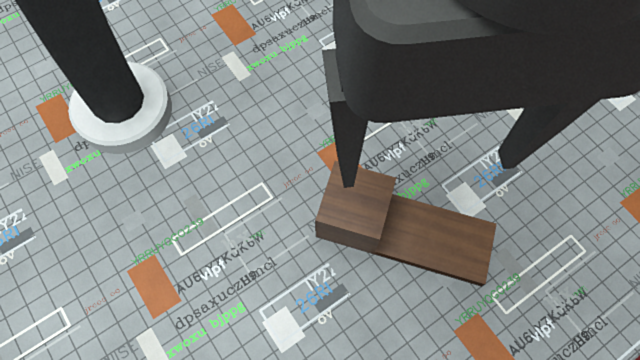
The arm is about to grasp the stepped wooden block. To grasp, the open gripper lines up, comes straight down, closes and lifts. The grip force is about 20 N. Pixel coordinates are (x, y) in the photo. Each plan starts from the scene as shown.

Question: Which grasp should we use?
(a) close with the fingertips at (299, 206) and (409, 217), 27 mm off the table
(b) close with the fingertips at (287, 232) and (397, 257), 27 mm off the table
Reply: (a)
